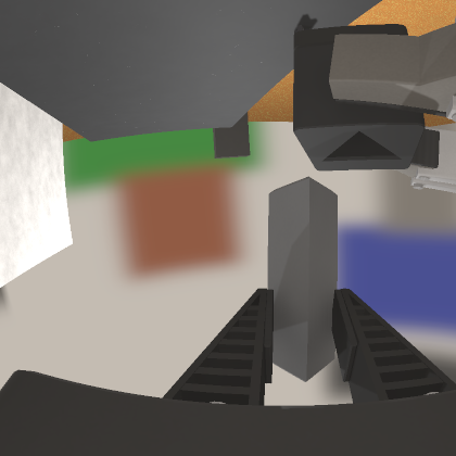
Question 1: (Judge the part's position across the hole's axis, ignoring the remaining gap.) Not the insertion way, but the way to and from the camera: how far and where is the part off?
2 mm too far from the camera

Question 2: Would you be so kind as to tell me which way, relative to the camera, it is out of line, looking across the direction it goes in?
Away from the camera

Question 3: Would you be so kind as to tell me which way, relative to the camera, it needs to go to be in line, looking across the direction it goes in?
Toward the camera

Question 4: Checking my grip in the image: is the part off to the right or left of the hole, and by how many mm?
Left, 18 mm
